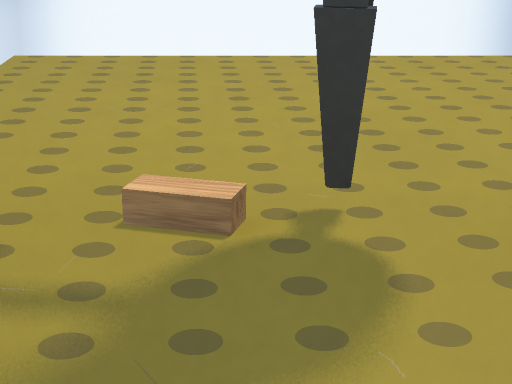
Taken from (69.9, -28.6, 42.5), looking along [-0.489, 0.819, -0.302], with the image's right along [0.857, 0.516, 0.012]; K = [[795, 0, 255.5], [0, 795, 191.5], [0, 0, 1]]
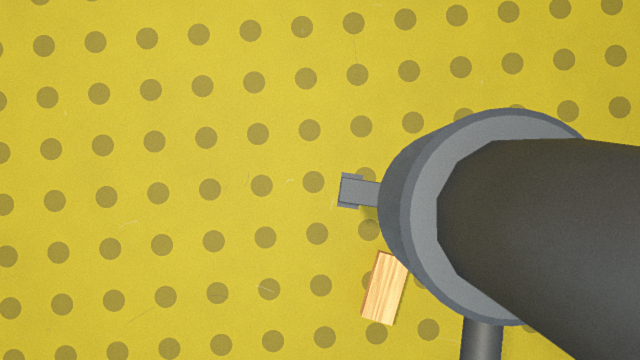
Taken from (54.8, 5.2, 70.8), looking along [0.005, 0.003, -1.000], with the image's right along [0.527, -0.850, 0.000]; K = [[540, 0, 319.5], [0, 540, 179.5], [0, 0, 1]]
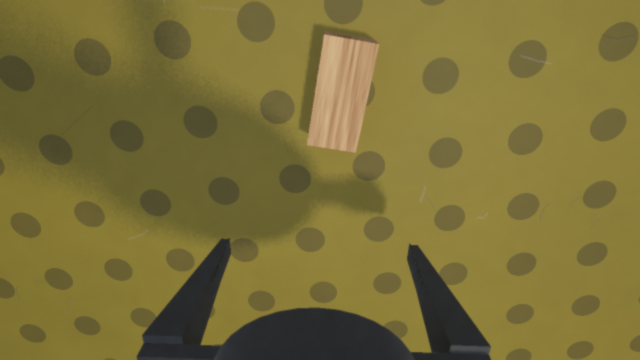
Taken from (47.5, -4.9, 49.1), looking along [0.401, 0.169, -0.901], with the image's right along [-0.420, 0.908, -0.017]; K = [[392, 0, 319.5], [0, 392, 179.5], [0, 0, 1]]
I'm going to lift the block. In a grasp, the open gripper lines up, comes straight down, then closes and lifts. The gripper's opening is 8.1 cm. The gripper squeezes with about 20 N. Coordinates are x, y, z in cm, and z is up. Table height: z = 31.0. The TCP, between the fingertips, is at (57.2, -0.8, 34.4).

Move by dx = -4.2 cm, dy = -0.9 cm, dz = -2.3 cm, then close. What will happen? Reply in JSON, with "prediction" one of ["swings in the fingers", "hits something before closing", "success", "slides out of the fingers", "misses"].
{"prediction": "success"}

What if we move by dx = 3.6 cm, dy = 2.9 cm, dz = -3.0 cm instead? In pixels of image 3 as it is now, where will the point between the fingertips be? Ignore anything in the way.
(339, 281)
